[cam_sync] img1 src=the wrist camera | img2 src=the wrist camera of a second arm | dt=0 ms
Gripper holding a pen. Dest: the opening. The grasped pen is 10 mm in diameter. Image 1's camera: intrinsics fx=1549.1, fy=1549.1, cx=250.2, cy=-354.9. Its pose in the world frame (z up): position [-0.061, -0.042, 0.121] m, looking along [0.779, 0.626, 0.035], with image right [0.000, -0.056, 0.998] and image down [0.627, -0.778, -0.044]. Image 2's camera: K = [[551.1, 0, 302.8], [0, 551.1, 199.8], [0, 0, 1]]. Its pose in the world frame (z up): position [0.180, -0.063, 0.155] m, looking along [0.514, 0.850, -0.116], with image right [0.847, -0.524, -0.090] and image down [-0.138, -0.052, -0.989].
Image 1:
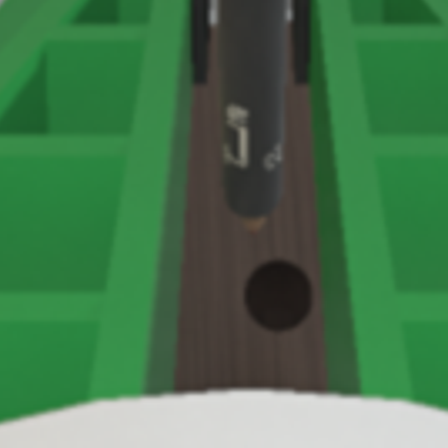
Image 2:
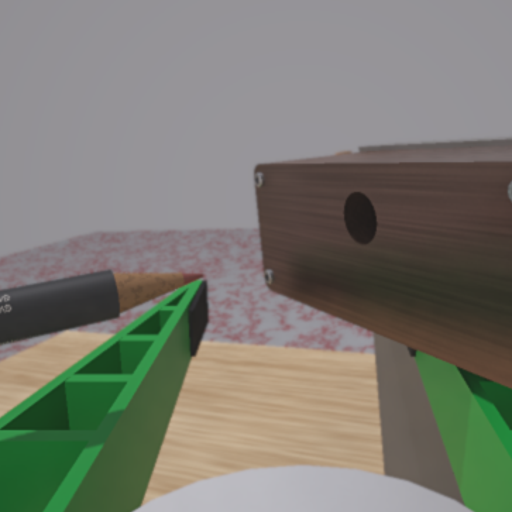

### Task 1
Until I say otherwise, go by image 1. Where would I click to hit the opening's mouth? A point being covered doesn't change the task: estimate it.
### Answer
(278, 295)
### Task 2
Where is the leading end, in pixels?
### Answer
(252, 232)
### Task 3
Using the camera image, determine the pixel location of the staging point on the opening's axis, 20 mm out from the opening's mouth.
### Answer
(280, 264)
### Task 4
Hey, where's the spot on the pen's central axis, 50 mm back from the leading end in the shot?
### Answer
(252, 109)
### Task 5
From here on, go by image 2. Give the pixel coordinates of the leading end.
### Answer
(202, 275)
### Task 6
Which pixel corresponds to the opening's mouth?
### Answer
(359, 218)
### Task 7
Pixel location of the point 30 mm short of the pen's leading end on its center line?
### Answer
(53, 306)
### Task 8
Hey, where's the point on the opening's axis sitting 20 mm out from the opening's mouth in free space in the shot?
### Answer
(294, 231)
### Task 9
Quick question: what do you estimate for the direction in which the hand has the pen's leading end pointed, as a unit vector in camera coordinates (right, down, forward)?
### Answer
[0.87, -0.14, 0.47]
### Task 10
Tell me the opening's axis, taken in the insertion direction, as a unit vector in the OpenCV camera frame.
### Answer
[0.85, -0.14, 0.51]
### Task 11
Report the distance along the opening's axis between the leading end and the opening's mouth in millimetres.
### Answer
45.0 mm
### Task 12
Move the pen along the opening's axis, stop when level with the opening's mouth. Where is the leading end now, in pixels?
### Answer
(365, 239)
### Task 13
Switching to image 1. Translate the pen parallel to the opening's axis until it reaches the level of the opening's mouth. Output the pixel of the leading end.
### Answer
(252, 306)
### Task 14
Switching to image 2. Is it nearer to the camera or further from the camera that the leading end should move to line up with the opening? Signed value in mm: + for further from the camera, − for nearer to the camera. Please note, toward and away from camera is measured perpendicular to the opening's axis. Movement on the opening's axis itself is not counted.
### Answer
0.6
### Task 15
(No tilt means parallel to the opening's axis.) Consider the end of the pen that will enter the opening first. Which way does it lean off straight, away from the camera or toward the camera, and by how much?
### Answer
Toward the camera, 3°
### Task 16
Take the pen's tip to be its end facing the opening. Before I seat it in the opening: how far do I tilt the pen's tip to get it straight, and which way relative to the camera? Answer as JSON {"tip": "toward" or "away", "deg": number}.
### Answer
{"tip": "away", "deg": 3}
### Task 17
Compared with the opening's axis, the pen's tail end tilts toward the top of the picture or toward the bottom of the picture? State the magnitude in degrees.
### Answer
Up, 1 degree
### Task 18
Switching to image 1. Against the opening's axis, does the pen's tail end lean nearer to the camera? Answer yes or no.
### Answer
No
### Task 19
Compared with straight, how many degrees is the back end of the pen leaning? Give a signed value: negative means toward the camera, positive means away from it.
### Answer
+3°
